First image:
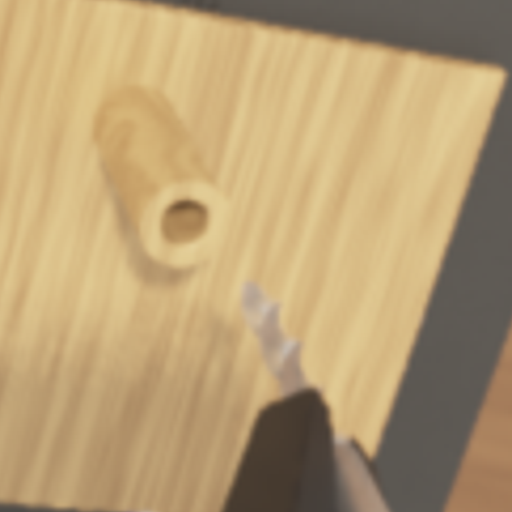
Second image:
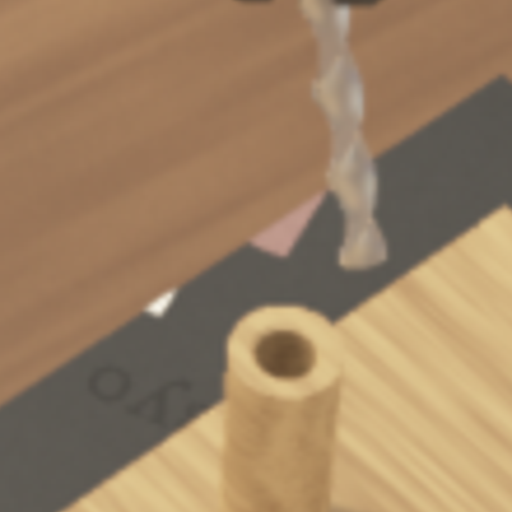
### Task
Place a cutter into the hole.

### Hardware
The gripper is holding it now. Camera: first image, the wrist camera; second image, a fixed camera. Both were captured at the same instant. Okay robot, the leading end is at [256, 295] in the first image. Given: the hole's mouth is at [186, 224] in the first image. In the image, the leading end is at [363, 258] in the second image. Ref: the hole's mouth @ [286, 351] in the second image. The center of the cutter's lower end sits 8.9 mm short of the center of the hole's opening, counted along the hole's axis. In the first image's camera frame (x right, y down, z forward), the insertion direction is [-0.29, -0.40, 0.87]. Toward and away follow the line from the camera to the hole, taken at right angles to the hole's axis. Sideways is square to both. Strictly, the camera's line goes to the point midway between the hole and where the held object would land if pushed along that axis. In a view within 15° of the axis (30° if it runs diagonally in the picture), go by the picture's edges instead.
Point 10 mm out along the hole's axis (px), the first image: [211, 273]
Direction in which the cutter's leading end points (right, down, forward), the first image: [-0.20, -0.28, 0.94]
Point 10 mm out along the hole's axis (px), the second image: [293, 267]
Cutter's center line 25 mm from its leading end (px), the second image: [328, 34]
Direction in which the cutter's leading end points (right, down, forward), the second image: [0.13, 0.77, 0.63]
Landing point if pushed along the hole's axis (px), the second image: [355, 333]
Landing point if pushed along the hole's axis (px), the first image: [232, 251]
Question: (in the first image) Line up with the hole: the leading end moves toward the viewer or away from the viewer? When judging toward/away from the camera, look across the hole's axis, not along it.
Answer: Toward
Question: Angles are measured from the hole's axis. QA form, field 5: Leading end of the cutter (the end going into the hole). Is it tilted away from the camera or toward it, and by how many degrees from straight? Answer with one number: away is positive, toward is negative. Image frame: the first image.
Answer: 9°
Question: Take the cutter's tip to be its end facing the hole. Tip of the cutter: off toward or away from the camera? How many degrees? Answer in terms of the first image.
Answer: Away, 9°
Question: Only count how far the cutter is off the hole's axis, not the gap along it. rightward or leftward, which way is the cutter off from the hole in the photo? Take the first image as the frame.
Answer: rightward
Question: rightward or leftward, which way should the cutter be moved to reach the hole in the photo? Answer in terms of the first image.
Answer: leftward
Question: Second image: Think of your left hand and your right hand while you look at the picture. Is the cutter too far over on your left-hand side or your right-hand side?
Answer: It's too far over on the right-hand side.
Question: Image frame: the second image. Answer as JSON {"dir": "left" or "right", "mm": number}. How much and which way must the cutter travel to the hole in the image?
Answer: {"dir": "left", "mm": 5}
